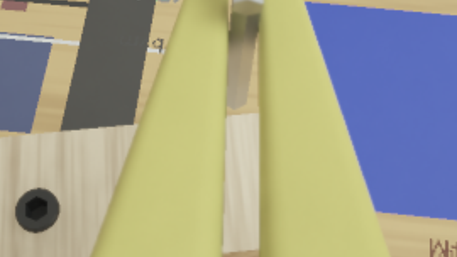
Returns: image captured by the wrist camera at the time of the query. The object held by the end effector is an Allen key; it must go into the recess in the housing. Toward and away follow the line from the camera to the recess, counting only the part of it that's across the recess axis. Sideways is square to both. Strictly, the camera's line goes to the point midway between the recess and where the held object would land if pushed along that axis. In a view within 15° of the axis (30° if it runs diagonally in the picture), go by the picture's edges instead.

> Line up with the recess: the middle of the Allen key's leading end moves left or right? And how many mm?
41.2 mm left
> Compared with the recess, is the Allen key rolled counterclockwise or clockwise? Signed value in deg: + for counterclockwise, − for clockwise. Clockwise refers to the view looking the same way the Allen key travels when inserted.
-6
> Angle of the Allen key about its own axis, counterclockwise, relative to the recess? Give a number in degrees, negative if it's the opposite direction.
-6
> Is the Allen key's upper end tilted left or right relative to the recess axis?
right
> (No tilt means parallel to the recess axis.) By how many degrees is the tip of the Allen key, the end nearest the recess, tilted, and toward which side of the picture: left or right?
3° to the left
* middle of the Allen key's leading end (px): x=234, y=98
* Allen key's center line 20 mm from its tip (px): x=240, y=47
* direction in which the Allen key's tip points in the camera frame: [-0.06, 0.52, 0.85]
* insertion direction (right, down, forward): [0.01, 0.52, 0.85]
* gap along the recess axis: 27.8 mm
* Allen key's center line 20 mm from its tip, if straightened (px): x=233, y=47
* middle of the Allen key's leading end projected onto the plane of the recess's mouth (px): x=235, y=152
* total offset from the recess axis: 41.3 mm
